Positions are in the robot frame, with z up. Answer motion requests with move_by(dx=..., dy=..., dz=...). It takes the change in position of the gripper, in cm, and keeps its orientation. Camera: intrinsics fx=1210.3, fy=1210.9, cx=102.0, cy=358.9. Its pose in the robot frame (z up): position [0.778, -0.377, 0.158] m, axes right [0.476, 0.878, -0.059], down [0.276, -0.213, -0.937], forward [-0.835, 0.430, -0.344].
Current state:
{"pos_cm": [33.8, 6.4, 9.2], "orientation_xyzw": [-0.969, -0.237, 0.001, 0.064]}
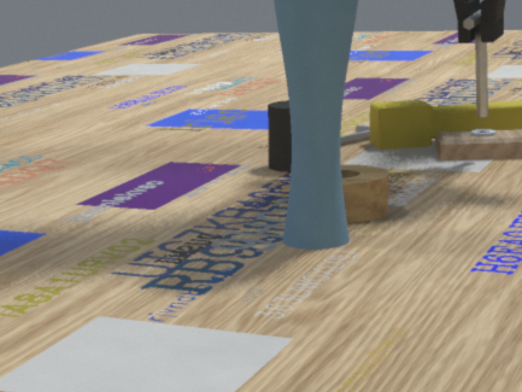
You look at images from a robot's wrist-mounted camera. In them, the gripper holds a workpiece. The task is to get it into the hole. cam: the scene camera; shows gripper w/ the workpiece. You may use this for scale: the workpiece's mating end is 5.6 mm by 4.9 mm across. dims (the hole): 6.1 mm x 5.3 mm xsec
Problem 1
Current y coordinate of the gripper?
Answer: 6.4 cm
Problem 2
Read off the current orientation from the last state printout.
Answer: [-0.969, -0.237, 0.001, 0.064]
